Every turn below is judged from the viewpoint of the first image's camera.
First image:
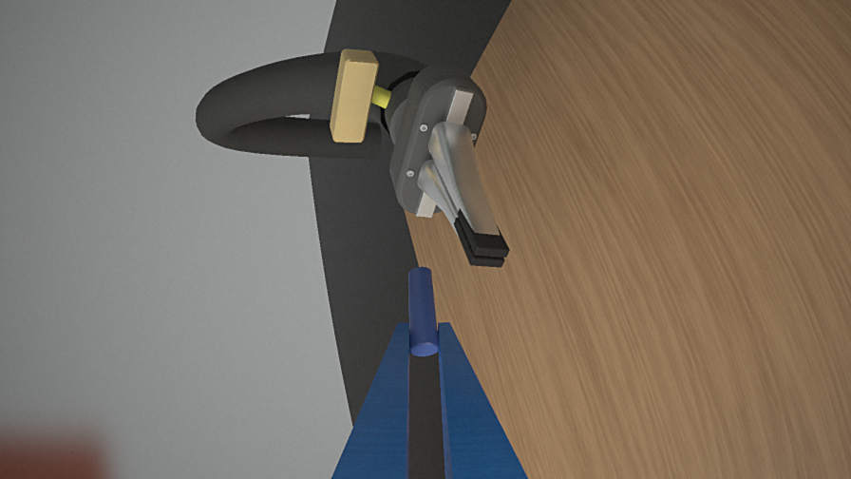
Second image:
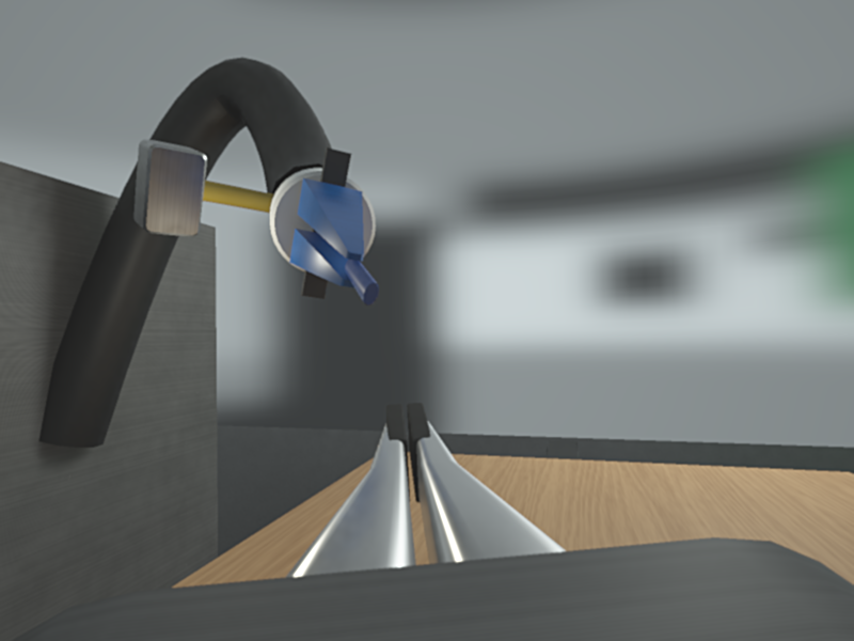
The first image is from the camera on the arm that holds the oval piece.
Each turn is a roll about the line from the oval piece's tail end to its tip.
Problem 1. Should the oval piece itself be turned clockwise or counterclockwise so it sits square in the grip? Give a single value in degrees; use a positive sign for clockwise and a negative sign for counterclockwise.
7
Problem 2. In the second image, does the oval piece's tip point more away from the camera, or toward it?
Toward
